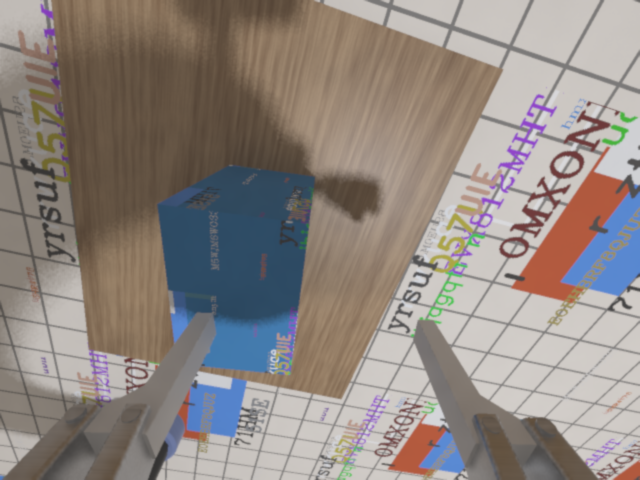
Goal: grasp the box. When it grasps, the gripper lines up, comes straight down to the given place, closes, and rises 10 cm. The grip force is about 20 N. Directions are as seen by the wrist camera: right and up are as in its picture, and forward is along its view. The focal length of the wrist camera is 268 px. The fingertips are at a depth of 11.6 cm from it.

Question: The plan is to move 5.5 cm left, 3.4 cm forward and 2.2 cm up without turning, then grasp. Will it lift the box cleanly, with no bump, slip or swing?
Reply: No.
